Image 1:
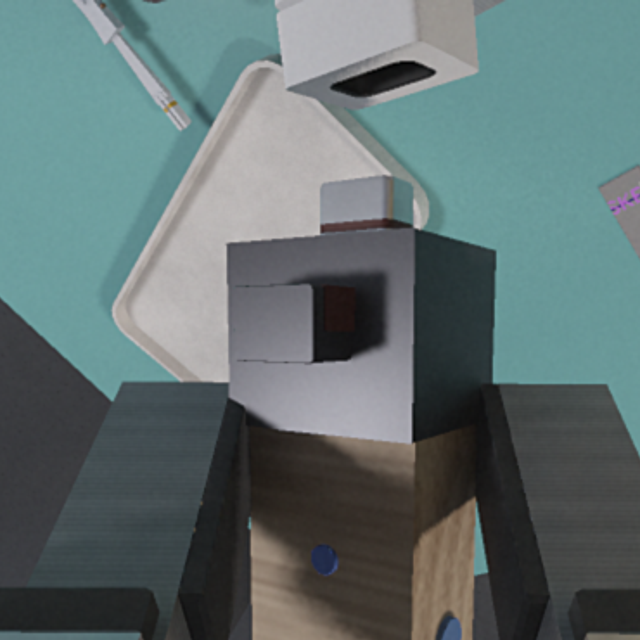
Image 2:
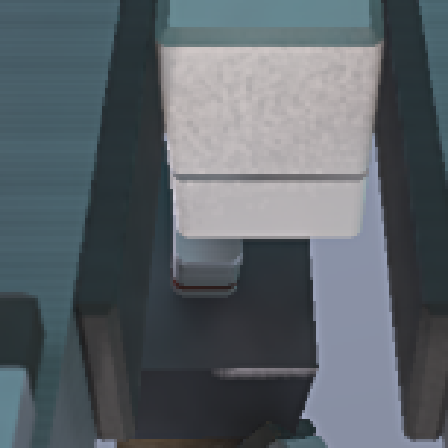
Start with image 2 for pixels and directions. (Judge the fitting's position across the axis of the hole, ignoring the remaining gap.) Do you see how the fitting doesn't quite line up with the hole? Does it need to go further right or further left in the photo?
It needs to go further right.
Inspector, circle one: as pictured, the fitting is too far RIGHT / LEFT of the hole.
Left
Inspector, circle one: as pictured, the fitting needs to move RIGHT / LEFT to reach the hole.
Right
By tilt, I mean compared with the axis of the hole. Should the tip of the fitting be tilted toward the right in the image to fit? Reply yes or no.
no
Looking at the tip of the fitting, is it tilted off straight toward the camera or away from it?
Toward
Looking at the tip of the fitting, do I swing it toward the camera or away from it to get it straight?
Away
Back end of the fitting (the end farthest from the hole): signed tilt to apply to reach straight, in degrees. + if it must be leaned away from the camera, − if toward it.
-5°
